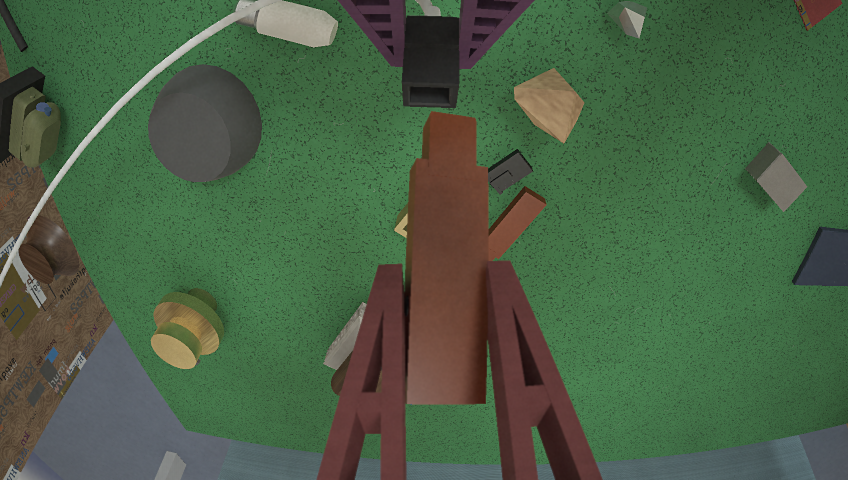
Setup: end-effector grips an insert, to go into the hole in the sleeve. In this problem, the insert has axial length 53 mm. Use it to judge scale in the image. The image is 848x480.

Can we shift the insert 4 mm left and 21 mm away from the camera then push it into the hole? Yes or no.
No. Twist the insert 12° counterclockwise, as seen from its rear end. Then make that move, and push it straight in.
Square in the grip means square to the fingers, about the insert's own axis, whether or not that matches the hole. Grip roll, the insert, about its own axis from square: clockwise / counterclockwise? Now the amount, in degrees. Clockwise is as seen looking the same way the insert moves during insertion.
12° clockwise
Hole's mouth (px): (430, 96)
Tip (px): (449, 121)
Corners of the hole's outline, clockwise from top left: (409, 87), (451, 89), (449, 105), (410, 103)
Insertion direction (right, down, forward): [0.03, -0.97, 0.24]
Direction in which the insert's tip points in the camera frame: [0.03, -0.97, 0.24]
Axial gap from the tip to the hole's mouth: 19 mm
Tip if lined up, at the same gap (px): (427, 163)
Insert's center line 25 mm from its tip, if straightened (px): (446, 245)
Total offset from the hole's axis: 21 mm
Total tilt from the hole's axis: 0°
